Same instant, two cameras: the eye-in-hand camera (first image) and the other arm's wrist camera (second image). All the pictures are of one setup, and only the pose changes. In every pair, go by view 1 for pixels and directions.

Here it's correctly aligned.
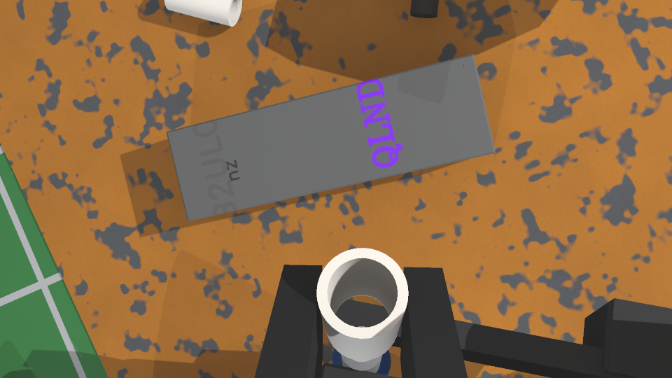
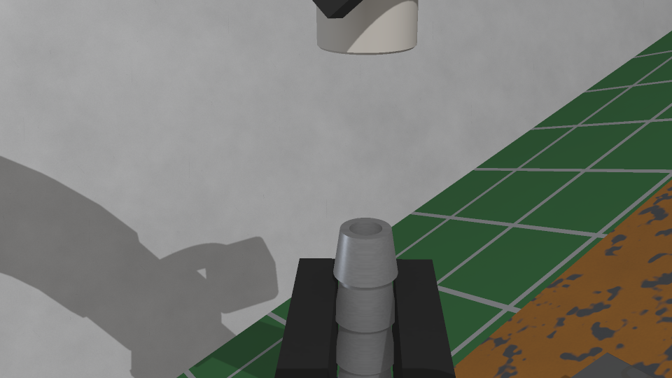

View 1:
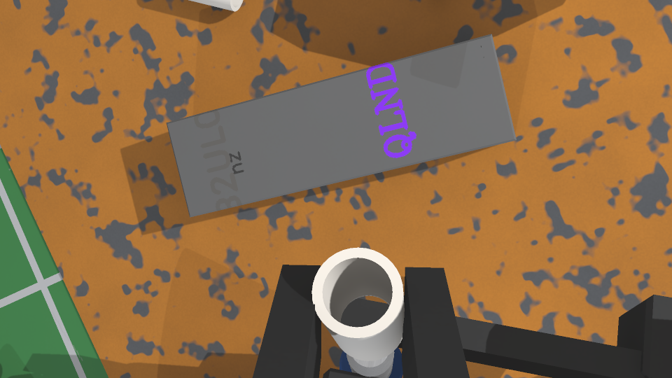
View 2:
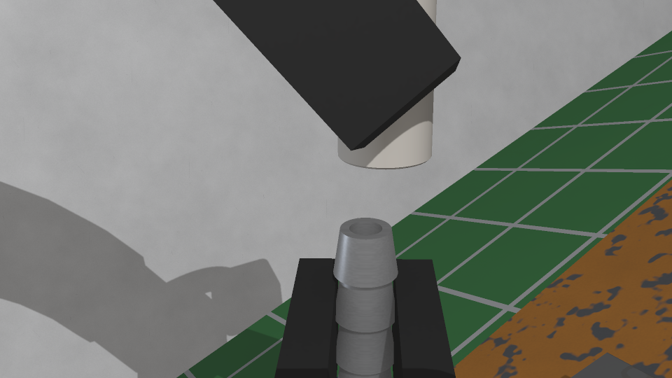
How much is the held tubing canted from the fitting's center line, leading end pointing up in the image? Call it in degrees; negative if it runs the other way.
0
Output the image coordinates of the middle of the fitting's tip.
(369, 347)
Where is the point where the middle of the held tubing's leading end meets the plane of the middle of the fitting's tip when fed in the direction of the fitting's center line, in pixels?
(369, 333)
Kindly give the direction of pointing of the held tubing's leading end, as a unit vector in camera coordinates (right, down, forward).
[0.10, 0.35, 0.93]
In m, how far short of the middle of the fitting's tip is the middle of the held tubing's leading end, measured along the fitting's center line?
0.0108 m

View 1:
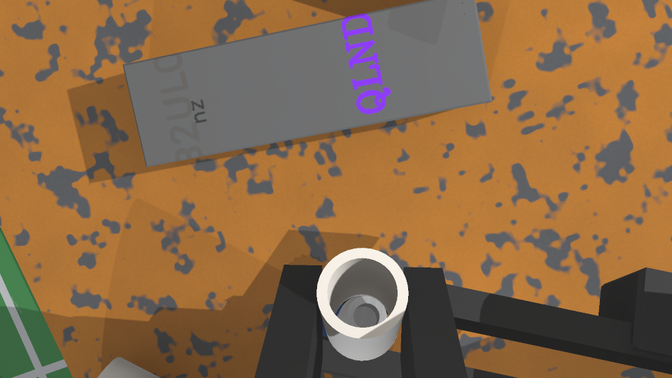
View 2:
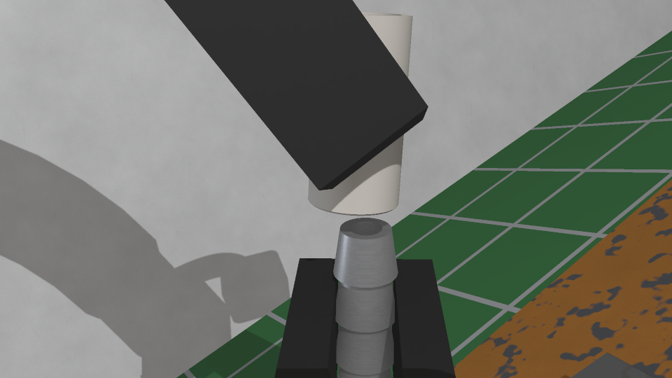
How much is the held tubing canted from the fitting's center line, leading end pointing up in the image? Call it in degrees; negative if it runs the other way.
-4
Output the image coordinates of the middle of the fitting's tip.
(366, 316)
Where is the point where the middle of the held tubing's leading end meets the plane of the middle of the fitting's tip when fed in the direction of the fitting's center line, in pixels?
(360, 325)
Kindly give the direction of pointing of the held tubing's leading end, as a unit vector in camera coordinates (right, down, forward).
[0.03, 0.35, 0.94]
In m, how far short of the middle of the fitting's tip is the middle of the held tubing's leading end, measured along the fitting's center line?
0.0037 m

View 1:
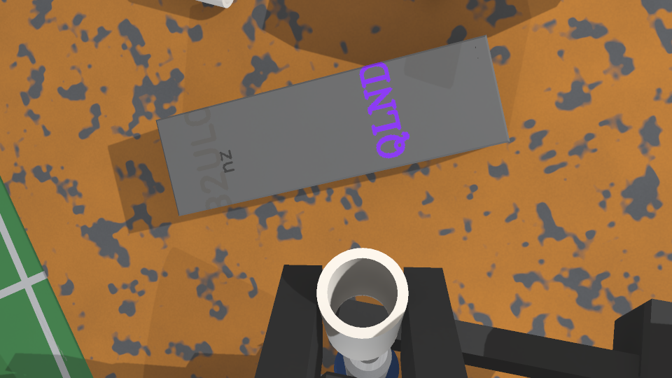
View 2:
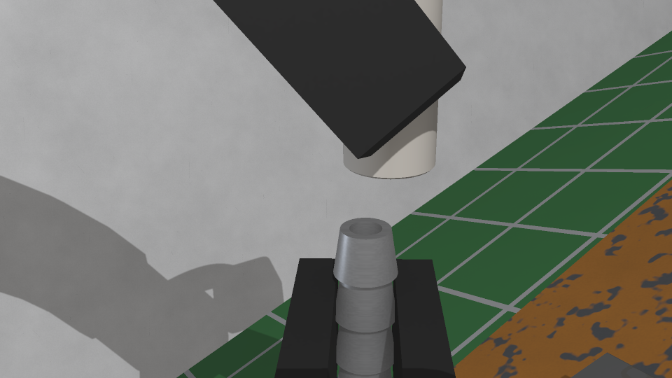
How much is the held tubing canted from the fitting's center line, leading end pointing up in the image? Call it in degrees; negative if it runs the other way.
0
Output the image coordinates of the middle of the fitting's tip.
(367, 350)
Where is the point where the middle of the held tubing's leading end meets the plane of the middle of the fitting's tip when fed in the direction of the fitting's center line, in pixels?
(361, 331)
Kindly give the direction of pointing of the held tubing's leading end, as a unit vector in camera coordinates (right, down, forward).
[0.03, 0.35, 0.94]
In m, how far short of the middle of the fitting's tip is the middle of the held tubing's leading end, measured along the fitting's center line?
0.0092 m
